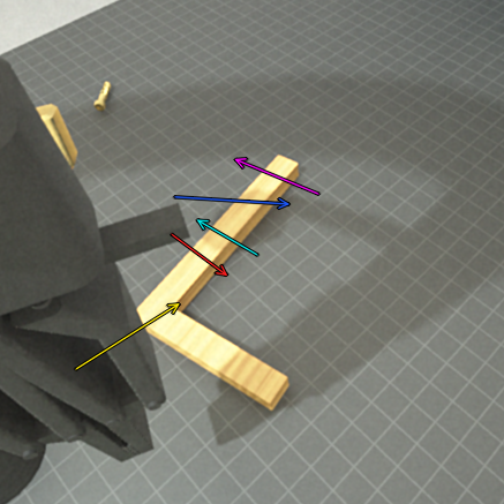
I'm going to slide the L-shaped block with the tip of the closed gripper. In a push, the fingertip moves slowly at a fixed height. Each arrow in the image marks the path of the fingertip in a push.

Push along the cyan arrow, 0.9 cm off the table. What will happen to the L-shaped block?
It slides, and turns counterclockwise by about 25° (seen from above).
